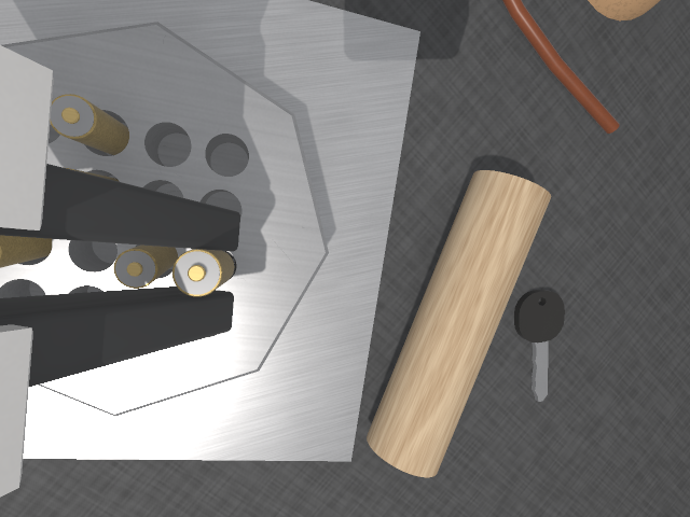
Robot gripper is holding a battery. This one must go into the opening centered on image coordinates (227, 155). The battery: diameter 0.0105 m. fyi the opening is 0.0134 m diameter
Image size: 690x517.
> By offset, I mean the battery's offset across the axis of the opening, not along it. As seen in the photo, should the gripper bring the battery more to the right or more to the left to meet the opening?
It should bring it more to the right.
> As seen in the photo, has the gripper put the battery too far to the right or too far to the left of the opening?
It has put it too far to the left.
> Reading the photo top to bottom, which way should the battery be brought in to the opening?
Toward the top
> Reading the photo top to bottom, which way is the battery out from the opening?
Toward the bottom
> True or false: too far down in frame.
True
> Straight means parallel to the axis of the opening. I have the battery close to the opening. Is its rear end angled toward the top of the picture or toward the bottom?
Top
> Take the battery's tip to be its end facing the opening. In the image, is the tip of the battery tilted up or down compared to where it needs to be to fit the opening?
down
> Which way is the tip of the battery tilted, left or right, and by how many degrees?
Right, 2.6 degrees
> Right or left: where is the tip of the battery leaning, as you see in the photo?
right
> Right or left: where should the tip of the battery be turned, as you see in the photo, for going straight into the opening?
left
